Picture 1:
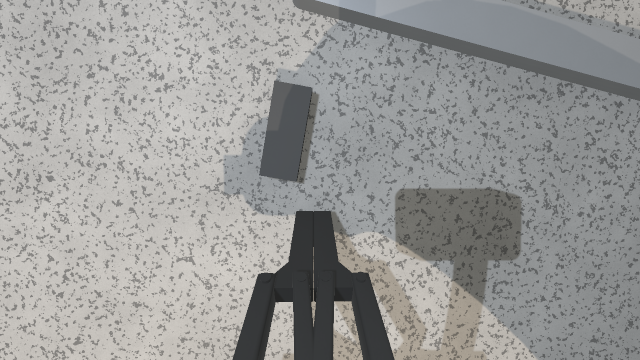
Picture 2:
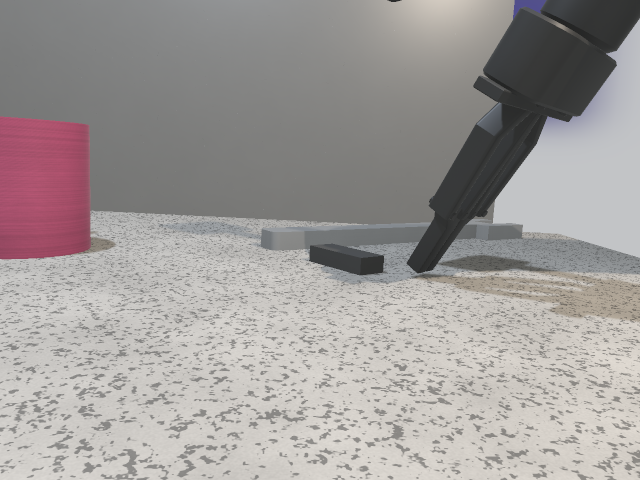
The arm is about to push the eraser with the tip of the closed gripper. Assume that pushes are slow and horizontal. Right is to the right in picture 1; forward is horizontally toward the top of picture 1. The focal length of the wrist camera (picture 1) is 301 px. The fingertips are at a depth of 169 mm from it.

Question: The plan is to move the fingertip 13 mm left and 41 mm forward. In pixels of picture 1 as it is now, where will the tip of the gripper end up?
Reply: [289, 144]

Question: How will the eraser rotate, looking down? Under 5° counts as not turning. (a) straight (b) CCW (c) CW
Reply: c
